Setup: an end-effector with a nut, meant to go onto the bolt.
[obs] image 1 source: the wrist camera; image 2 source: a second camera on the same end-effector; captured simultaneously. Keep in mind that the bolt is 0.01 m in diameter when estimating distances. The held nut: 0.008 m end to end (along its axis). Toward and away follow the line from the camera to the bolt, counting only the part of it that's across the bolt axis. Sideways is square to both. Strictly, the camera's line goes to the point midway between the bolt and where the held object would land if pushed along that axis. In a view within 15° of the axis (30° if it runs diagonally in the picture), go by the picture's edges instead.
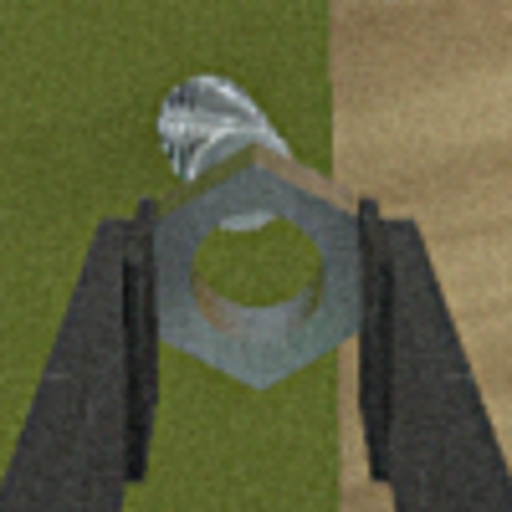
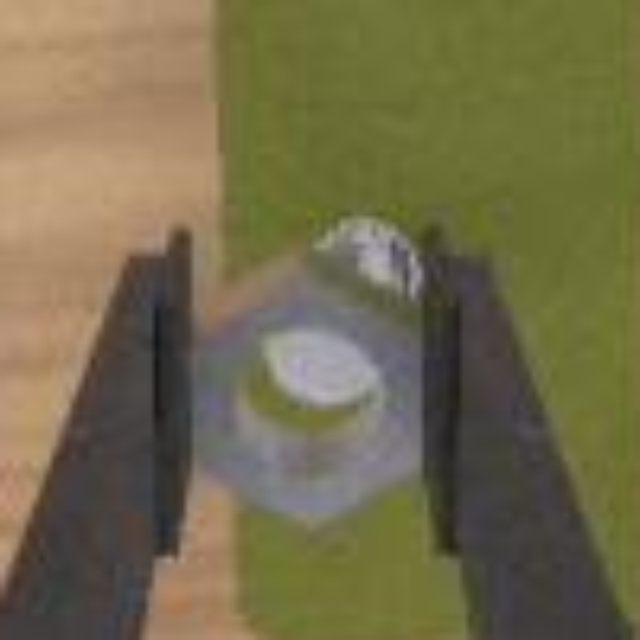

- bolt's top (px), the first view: [243, 179]
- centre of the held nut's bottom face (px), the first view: [258, 247]
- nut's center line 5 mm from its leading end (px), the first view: [258, 265]
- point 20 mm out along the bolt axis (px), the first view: [285, 242]
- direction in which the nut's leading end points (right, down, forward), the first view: [0.00, -0.18, 0.98]
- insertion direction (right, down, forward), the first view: [-0.17, -0.18, 0.97]
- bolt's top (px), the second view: [323, 348]
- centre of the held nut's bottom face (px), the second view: [307, 363]
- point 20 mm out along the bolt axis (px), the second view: [276, 435]
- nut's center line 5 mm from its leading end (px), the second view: [307, 386]
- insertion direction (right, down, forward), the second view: [0.17, -0.17, 0.97]
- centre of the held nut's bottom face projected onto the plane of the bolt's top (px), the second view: [333, 316]
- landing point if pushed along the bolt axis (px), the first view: [234, 209]
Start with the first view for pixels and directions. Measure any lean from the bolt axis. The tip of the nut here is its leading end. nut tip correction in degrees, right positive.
-10.0
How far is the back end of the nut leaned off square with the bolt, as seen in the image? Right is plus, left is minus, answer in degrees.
-10.0°
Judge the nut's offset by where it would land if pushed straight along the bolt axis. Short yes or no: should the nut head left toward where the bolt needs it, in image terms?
No
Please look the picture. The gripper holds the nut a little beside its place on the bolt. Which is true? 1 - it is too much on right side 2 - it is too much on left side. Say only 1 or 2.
2
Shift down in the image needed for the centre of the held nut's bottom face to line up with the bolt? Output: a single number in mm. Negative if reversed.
-3
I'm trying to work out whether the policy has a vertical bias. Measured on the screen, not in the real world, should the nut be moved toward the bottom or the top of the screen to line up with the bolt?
Top
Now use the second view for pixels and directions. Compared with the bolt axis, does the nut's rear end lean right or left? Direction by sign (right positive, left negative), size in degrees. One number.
9.0
